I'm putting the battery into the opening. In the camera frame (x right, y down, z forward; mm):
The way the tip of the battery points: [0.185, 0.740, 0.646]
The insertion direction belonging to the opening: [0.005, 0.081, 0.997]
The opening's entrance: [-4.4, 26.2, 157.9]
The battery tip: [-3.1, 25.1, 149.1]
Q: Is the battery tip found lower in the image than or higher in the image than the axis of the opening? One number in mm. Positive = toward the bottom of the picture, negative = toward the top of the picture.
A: -0.4
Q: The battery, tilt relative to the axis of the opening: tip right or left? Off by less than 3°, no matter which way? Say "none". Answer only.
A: Right
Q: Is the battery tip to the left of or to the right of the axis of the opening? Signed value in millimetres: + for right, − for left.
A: 1.3
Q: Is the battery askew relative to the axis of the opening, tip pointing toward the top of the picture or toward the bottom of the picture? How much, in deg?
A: Down, 43°
